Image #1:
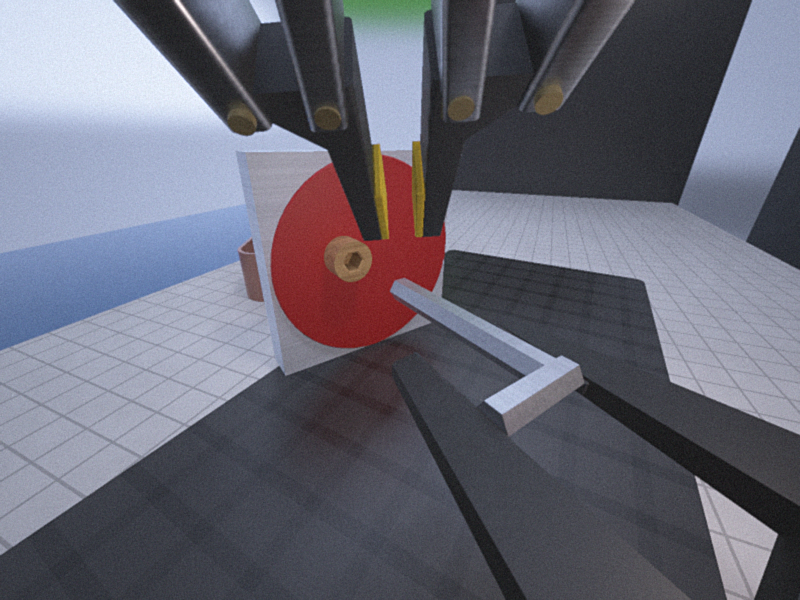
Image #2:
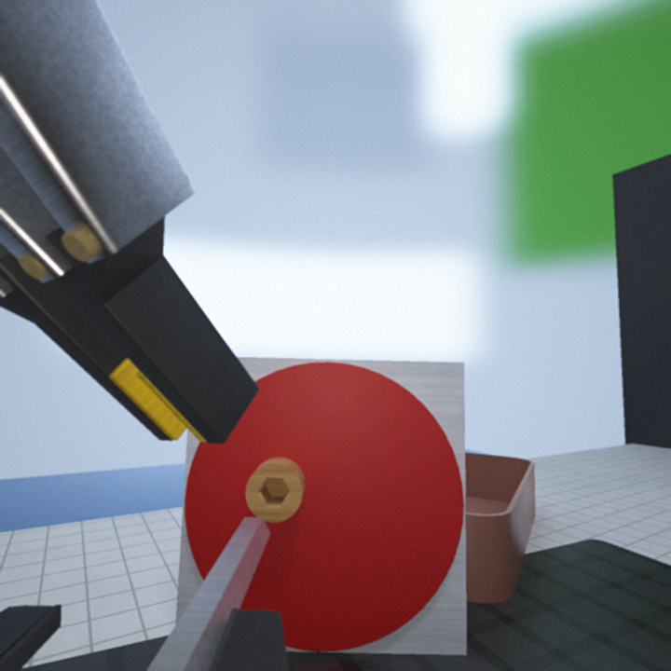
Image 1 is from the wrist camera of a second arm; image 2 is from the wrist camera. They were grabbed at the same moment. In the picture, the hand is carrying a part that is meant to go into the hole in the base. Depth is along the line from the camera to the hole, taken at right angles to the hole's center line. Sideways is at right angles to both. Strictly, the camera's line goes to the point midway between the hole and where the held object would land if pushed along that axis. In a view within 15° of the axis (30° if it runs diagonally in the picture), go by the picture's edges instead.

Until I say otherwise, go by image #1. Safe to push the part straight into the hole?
Yes. It's lined up and straight, so slide it straight in.
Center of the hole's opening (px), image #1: (353, 262)
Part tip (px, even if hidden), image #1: (398, 288)
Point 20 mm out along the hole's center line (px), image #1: (373, 273)
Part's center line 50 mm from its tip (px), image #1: (489, 341)
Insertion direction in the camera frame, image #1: [-0.57, -0.36, 0.74]
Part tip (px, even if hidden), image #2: (253, 532)
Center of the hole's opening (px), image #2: (274, 492)
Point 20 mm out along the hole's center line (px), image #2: (265, 509)
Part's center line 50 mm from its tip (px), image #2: (194, 644)
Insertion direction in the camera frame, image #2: [-0.01, 0.11, 0.99]
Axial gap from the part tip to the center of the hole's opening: 40.8 mm
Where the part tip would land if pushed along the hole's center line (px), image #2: (274, 492)
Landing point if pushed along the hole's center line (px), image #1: (353, 261)
